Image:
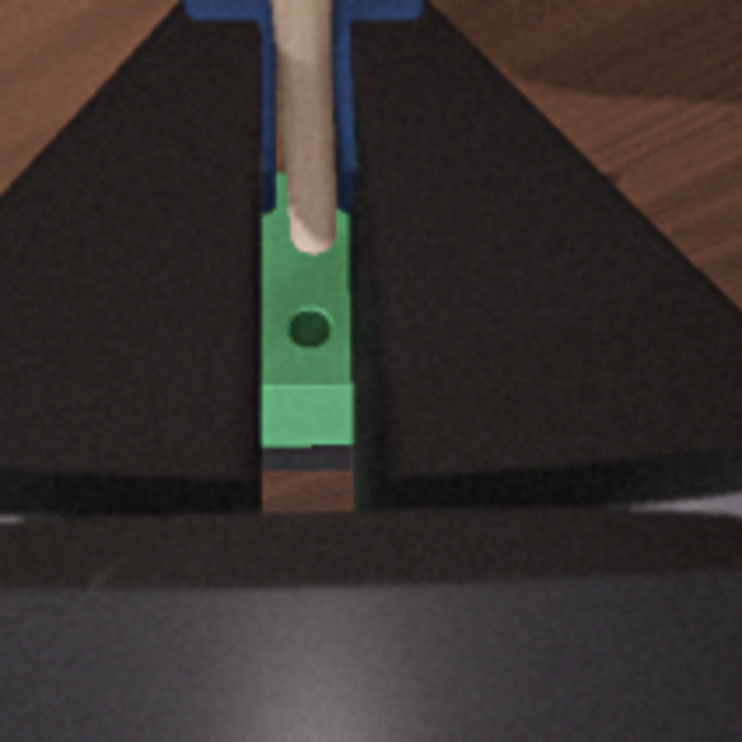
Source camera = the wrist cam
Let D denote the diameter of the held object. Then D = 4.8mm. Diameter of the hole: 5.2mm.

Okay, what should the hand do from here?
Tilt the held object's rear end 3 deg to the right, pivoting on its tip. Move the held object 1.8 mm away from the viewer. Then slide it straight in.
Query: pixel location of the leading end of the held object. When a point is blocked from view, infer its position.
[313, 235]
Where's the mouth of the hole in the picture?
[310, 327]
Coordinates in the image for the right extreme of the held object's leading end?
[336, 235]
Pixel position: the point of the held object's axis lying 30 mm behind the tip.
[305, 73]
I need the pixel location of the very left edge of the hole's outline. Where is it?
[289, 325]
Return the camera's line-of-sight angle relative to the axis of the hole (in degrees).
23 deg
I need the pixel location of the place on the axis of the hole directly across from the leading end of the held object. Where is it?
[317, 220]
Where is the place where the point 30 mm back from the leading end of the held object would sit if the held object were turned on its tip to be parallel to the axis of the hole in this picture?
[323, 80]
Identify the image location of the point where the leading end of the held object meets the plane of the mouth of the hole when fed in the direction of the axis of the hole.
[307, 339]
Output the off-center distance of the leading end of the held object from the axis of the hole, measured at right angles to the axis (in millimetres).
1.8 mm
